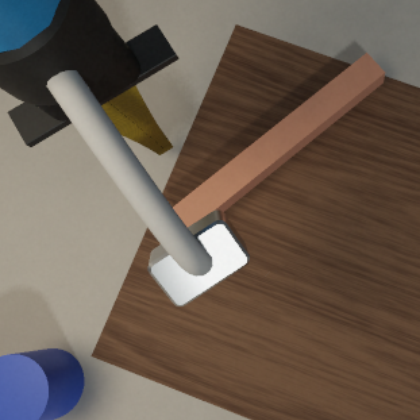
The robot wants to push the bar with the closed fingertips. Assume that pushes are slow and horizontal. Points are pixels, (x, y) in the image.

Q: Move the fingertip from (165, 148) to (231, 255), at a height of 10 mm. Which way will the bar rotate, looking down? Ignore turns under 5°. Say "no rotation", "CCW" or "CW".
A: CCW
